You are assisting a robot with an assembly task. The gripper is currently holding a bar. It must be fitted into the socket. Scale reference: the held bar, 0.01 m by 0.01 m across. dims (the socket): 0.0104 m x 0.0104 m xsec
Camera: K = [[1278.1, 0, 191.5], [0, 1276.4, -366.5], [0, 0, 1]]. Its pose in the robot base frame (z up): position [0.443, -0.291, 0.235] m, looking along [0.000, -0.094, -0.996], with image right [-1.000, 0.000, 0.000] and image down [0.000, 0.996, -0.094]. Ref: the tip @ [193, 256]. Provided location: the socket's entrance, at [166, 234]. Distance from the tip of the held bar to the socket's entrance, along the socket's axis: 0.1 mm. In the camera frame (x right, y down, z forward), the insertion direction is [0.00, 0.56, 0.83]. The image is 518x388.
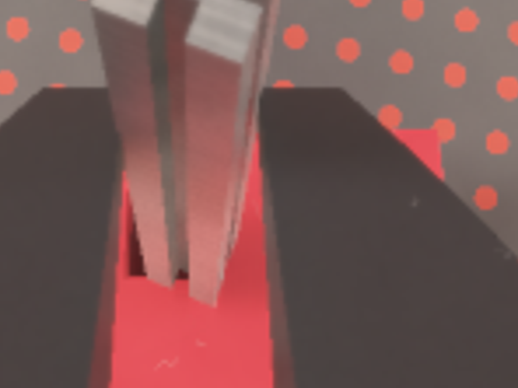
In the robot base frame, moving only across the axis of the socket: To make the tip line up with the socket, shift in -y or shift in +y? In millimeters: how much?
-y, 2 mm
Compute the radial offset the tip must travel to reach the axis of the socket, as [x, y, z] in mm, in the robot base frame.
[3.9, -2.5, -1.4]
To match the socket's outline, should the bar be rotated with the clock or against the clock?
against
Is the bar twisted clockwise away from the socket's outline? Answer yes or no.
Yes
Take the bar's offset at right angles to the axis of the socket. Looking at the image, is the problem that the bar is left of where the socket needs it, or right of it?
It's right of it.
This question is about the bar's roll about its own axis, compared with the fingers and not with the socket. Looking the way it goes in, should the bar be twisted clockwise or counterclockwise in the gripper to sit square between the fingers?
It should be twisted counterclockwise in the gripper.
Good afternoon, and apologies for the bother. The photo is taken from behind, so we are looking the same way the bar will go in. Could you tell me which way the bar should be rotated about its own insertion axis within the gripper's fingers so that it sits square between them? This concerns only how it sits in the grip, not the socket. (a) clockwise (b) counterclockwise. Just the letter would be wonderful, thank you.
b
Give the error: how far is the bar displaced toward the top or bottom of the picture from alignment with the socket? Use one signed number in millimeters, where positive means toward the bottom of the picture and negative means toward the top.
+3 mm
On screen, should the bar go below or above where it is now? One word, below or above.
above
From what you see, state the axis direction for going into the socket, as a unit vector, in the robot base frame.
[0.00, 0.48, -0.88]
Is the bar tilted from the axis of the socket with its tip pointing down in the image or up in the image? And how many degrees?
0 deg
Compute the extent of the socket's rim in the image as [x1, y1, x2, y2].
[129, 196, 202, 274]
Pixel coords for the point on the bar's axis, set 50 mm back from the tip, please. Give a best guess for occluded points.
[193, 186]
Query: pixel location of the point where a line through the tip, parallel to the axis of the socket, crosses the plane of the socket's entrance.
[193, 256]
